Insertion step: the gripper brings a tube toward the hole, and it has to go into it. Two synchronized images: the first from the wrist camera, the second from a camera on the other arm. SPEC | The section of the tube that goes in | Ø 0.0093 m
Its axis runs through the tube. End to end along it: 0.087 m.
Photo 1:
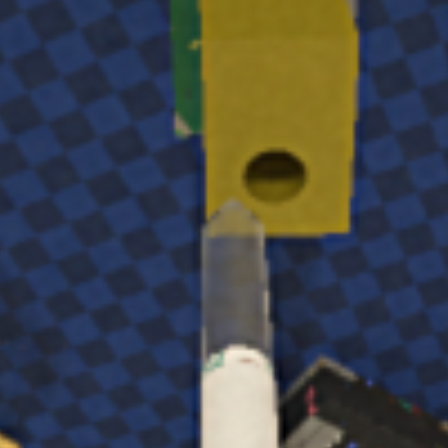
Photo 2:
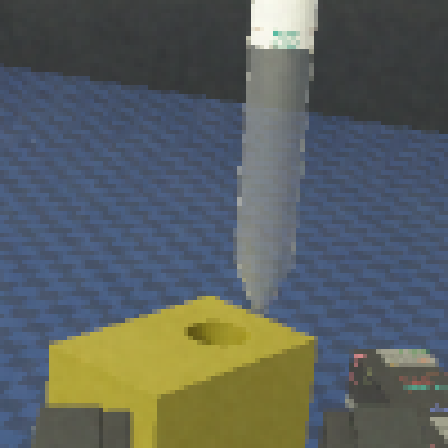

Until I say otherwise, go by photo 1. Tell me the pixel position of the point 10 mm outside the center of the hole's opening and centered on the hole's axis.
[279, 210]
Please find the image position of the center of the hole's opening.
[275, 177]
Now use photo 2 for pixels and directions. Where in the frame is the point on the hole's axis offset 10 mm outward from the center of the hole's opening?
[222, 276]
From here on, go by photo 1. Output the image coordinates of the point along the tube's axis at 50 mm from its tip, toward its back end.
[239, 411]
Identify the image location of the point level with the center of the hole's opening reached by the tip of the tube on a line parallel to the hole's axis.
[230, 184]
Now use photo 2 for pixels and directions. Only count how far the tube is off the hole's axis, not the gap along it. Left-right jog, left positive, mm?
6 mm
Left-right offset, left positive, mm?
-6 mm
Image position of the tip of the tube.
[260, 308]
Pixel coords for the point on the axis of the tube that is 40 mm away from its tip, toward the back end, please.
[279, 62]
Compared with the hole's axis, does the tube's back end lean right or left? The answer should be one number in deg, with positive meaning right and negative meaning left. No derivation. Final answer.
-0.9
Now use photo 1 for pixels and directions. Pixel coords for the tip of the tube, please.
[232, 205]
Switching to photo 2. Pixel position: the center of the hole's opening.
[217, 333]
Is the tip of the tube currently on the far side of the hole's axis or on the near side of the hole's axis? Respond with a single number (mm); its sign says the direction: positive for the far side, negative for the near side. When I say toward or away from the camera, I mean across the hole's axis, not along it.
-4
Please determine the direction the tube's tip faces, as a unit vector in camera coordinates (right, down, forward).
[-0.04, 0.91, 0.41]
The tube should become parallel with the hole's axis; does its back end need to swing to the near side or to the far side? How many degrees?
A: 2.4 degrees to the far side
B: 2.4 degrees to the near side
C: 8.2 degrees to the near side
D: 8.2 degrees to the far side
A
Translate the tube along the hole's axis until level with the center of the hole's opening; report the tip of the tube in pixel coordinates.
[256, 345]
